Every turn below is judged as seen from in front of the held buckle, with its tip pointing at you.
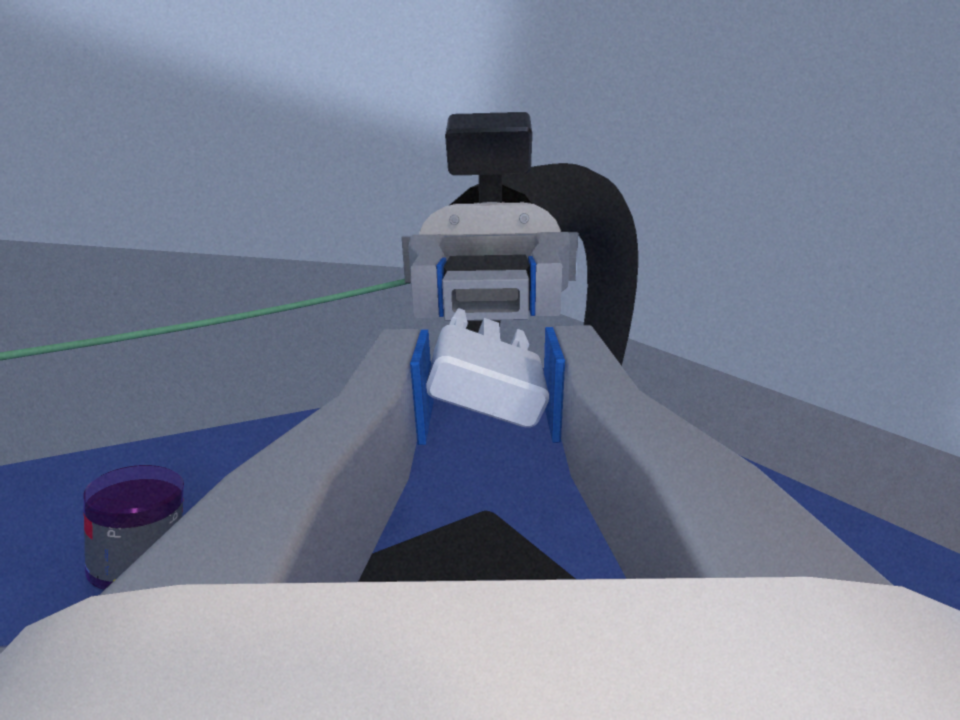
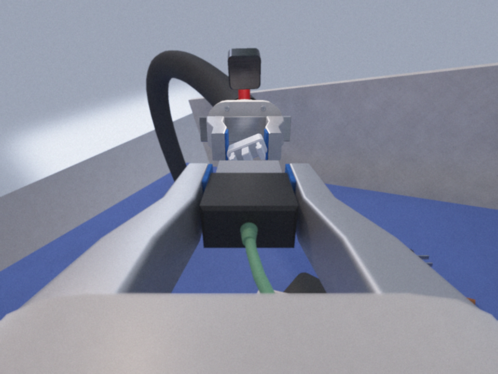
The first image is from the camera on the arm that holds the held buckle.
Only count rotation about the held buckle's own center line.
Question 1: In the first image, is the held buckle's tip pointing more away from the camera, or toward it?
Away
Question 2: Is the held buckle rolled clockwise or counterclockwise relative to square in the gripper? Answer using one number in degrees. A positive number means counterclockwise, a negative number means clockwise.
21.6
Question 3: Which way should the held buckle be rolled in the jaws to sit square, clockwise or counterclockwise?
Clockwise
